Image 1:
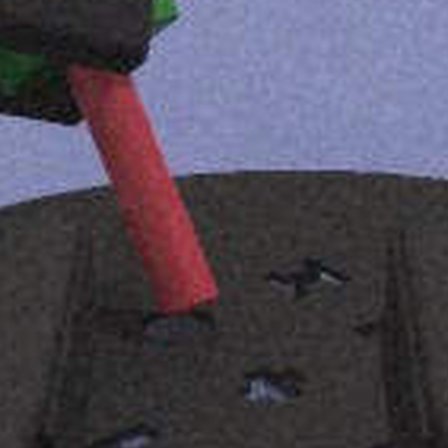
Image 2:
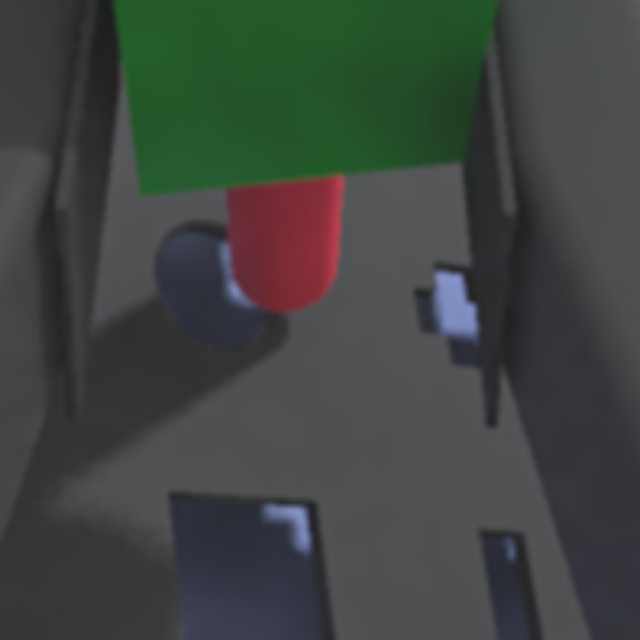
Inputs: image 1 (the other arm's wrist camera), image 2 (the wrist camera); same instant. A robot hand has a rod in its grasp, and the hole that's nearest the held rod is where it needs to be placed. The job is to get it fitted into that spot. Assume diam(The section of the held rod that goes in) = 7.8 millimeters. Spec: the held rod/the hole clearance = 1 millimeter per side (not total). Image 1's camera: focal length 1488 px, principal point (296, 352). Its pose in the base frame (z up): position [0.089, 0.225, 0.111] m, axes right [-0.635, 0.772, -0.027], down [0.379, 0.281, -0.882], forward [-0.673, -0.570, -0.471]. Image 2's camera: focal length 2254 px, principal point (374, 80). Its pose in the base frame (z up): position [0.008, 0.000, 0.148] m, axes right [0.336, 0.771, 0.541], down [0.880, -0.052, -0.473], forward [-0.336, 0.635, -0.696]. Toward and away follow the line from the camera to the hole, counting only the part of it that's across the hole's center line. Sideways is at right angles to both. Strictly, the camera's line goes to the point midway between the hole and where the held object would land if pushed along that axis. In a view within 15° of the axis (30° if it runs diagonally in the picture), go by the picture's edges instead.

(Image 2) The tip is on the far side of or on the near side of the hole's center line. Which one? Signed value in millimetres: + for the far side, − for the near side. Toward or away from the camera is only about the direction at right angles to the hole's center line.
3.4
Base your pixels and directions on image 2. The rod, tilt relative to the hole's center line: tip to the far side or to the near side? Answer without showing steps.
far side
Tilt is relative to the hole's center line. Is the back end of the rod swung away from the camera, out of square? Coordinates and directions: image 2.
No
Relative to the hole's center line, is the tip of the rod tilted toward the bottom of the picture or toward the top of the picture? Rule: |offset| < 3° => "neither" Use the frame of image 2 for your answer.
down
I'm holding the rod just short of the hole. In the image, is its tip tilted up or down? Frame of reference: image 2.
Down
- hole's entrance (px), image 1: (175, 322)
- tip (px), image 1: (193, 309)
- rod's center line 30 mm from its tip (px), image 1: (108, 100)
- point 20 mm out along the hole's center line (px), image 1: (165, 185)
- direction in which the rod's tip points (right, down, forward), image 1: [0.37, 0.93, 0.06]
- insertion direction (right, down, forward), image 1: [0.03, 0.88, 0.47]
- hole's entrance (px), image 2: (217, 284)
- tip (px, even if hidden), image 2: (282, 264)
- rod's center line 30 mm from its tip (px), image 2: (285, 83)
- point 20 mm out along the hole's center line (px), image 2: (364, 163)
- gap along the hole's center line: 3.2 mm
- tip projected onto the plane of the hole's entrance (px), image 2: (261, 282)
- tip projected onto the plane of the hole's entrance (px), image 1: (195, 330)
